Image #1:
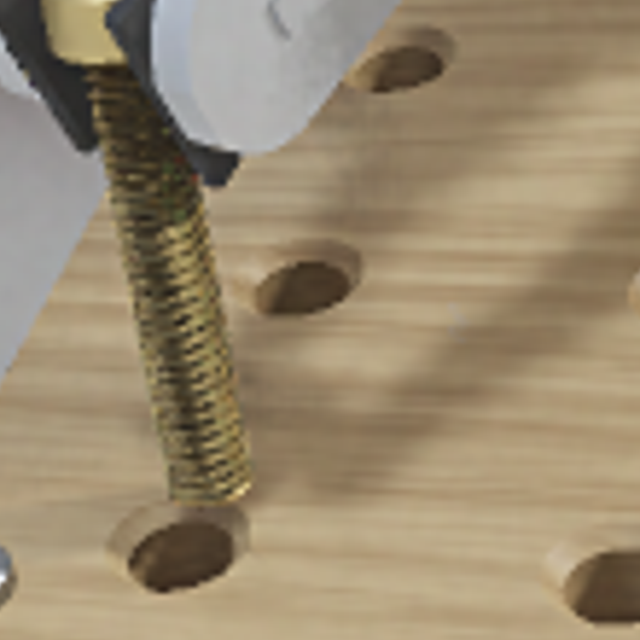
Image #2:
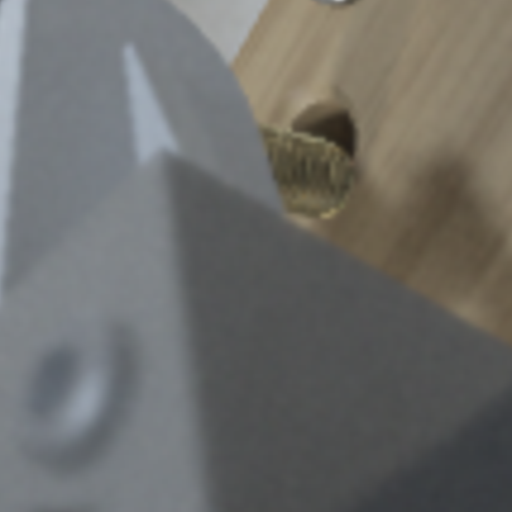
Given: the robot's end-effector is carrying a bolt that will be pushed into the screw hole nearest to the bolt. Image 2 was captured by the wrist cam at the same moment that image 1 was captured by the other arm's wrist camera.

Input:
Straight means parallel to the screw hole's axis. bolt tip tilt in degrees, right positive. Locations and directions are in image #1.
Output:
-2.2
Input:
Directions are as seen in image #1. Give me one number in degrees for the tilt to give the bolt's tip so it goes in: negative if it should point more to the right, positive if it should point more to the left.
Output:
-2.2°
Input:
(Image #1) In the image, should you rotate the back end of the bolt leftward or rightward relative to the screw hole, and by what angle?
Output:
Leftward, 2.2°
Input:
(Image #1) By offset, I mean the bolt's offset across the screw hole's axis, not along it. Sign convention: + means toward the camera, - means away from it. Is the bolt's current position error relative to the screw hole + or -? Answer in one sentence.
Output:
The error is -.
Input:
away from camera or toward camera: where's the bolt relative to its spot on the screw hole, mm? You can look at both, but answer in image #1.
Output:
away from camera, 3.2 mm
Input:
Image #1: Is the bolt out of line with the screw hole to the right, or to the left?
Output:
right
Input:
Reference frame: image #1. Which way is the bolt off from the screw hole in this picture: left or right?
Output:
right
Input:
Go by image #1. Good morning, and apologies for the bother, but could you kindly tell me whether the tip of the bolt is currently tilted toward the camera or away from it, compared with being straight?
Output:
Toward
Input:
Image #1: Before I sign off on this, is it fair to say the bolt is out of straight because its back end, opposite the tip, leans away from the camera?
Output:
Yes
